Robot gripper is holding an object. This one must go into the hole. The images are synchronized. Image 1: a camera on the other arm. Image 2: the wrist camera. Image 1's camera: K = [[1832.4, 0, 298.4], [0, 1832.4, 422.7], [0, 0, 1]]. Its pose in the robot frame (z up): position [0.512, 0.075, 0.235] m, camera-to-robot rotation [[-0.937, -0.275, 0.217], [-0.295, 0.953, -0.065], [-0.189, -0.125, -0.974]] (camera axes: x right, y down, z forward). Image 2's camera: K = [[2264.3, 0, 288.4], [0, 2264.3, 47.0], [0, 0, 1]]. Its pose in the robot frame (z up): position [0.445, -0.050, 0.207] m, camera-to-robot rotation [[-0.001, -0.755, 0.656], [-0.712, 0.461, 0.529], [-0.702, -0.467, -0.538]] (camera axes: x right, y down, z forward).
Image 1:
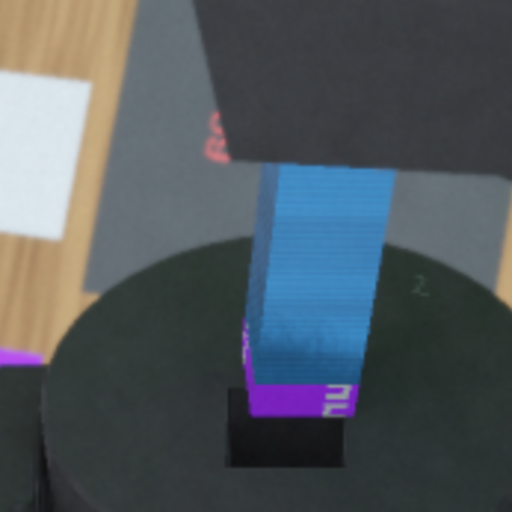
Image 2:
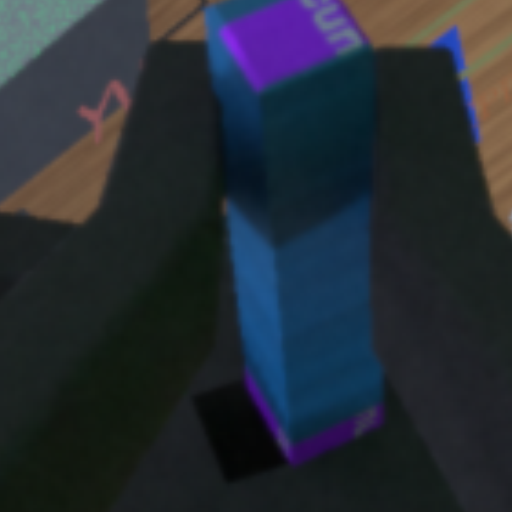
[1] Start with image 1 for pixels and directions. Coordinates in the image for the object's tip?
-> (296, 384)
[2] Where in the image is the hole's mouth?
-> (286, 426)
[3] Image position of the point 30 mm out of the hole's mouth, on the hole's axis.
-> (283, 109)
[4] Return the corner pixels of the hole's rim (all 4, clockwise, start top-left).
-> (228, 388), (344, 388), (346, 467), (225, 467)
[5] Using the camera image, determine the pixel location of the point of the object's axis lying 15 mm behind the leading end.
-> (316, 241)
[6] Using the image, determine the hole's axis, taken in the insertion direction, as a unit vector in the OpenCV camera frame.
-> [0.00, 0.74, 0.67]
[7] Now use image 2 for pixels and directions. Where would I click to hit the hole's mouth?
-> (261, 422)
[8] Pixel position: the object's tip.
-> (315, 408)
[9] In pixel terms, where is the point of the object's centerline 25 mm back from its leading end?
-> (303, 244)
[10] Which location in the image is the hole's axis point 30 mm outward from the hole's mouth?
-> (236, 187)
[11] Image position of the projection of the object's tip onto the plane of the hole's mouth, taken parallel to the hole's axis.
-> (315, 412)
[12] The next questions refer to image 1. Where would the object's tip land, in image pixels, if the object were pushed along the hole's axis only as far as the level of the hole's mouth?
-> (296, 390)
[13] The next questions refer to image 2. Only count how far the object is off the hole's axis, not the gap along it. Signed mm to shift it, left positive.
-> 4.5 mm
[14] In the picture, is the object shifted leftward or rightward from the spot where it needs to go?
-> It's shifted rightward.
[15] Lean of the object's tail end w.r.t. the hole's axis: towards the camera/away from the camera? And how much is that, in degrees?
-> 6 deg towards
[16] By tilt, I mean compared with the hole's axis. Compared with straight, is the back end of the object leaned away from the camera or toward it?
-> Toward the camera
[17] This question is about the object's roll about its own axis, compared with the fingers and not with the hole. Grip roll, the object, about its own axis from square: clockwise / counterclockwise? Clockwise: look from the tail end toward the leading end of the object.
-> counterclockwise
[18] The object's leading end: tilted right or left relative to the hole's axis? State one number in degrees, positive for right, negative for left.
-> 0
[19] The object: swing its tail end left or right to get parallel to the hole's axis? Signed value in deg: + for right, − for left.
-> 0
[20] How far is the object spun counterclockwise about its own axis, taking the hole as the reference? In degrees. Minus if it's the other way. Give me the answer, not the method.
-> 6
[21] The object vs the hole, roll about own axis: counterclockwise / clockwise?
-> counterclockwise
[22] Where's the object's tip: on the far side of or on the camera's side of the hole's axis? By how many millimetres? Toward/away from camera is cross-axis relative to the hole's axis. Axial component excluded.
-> 0.4 mm to the far side
